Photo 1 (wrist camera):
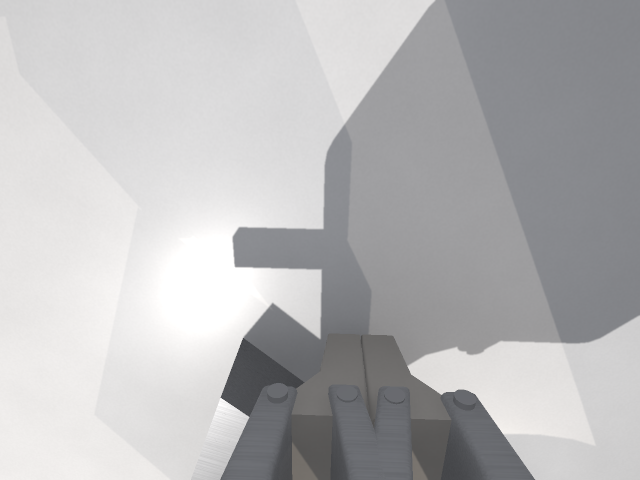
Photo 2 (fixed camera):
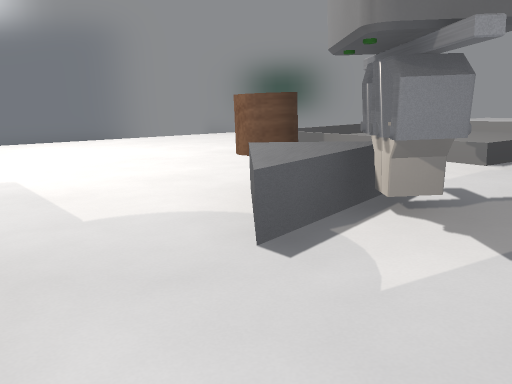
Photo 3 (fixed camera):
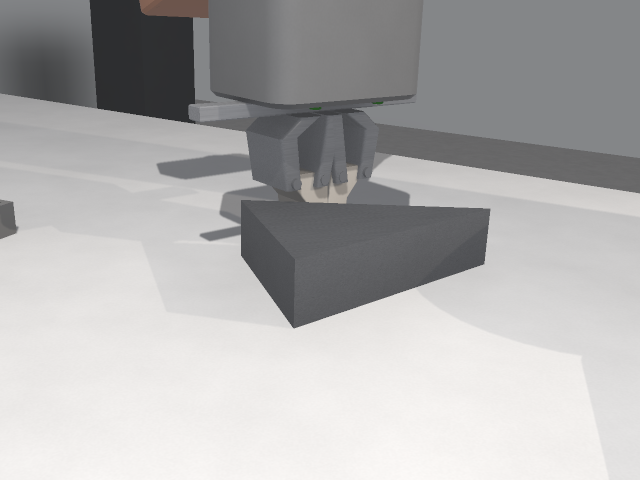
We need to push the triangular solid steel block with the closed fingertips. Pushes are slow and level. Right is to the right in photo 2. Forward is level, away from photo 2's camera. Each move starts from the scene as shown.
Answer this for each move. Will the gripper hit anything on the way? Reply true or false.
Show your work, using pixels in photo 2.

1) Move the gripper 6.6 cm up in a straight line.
Path of the gripper's tip: [407, 191] to [412, 28]
Height above the table: 0.7 cm to 7.2 cm
Nothing is in the way.
Answer: false

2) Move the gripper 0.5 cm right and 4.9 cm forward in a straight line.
Path of the gripper's tip: [407, 191] to [386, 173]
Height above the table: 0.7 cm to 0.7 cm
After 0.3 cm, a finger hits the triangular solid steel block at [371, 145].
Answer: true

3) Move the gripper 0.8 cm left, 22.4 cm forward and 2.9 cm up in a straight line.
Path of the gripper's tip: [407, 191] to [316, 112]
Height above the table: 0.7 cm to 3.6 cm
After 0.3 cm, a finger hits the triangular solid steel block at [370, 145].
Answer: true
